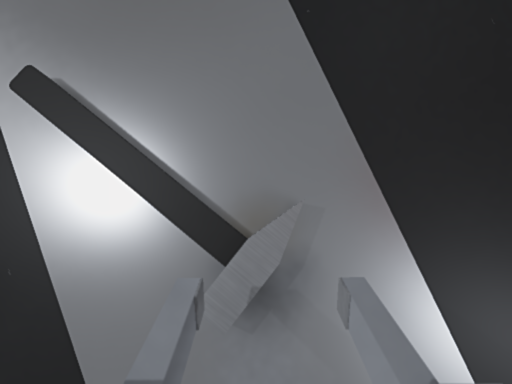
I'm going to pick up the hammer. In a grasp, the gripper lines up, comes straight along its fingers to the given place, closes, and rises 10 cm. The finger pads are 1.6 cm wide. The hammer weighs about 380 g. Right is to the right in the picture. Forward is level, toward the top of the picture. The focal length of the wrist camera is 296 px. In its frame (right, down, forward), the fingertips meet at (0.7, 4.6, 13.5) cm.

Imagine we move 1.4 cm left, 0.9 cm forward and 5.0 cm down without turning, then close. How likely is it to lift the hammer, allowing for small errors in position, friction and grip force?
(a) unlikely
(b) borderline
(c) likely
b

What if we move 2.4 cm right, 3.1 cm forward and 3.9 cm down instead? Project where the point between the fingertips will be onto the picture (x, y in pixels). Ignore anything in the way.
(308, 225)

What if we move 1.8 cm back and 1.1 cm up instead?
(272, 343)

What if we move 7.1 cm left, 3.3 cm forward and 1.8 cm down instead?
(135, 221)

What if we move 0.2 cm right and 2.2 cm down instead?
(272, 284)
